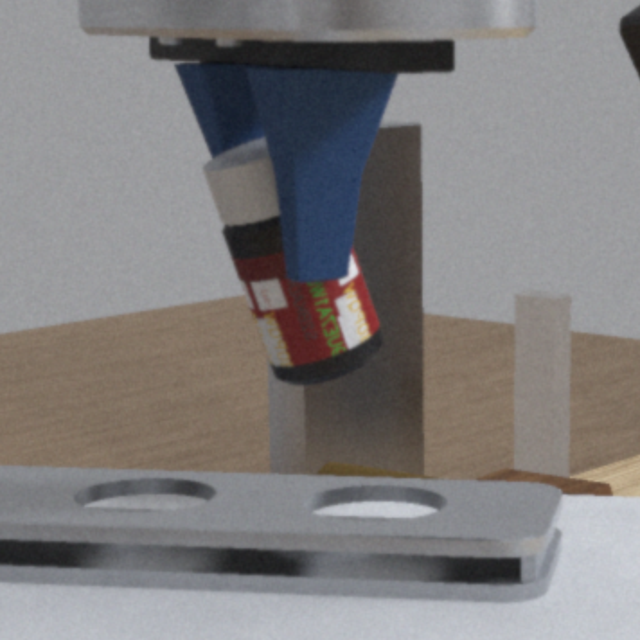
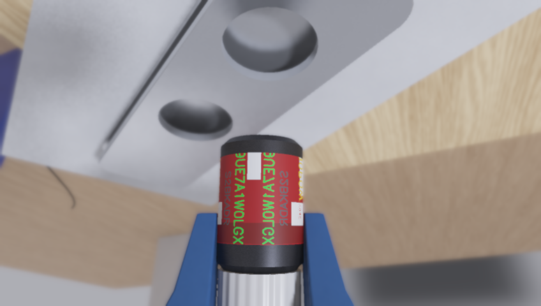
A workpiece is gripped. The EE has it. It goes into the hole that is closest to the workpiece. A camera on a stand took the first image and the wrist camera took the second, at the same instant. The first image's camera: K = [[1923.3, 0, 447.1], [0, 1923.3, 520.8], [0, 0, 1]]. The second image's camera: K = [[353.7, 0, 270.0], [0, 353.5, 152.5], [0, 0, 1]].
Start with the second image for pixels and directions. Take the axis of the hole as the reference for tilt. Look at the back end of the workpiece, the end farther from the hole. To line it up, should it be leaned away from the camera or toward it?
Toward it
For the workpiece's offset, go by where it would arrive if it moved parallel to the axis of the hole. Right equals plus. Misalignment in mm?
-3 mm
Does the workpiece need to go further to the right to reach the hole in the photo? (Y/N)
Y
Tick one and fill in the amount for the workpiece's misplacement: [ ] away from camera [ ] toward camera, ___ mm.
Away from camera, 9 mm
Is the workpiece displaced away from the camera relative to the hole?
Yes
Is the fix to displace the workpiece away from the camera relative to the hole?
No
